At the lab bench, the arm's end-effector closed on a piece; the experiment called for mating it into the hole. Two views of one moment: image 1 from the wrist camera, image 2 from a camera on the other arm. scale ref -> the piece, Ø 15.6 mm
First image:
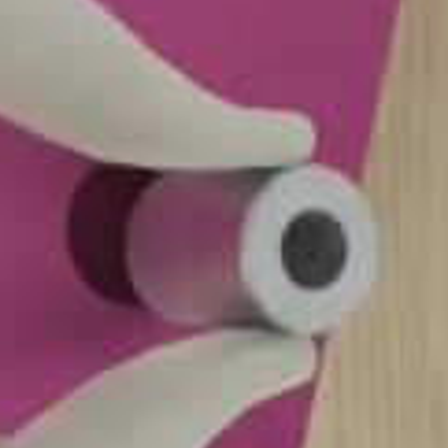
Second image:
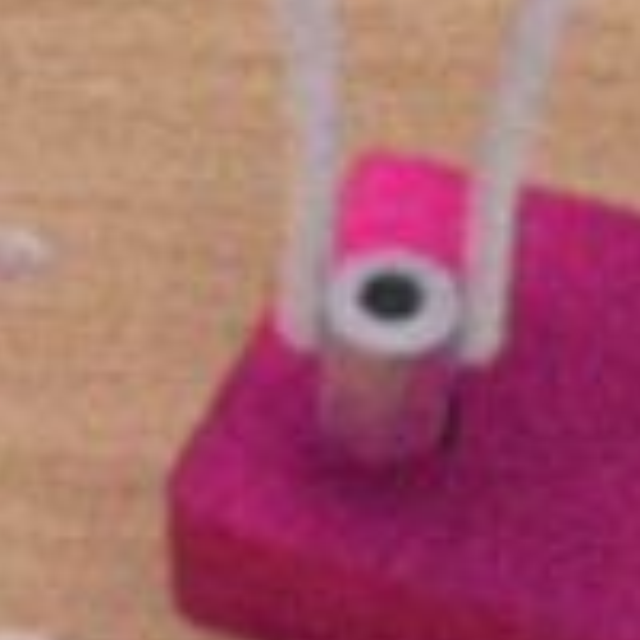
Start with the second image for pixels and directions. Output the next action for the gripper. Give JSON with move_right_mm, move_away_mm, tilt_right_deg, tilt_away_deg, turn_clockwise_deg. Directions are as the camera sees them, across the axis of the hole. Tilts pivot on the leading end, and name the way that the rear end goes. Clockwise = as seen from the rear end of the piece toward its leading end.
{"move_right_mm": 1.9, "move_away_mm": 4.0, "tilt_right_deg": -1, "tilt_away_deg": 5, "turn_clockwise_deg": 0}
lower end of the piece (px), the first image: [193, 245]
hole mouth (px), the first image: [139, 228]
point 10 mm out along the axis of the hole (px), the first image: [184, 231]
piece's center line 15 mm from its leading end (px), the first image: [277, 248]
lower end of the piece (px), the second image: [382, 411]
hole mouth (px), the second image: [397, 410]
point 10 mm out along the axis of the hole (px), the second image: [401, 354]
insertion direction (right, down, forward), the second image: [0.04, 0.69, 0.72]
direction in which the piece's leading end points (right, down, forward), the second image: [0.04, 0.62, 0.78]
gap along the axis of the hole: 0.39 cm
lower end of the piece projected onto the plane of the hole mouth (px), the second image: [381, 432]
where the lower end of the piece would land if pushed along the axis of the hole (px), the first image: [176, 244]
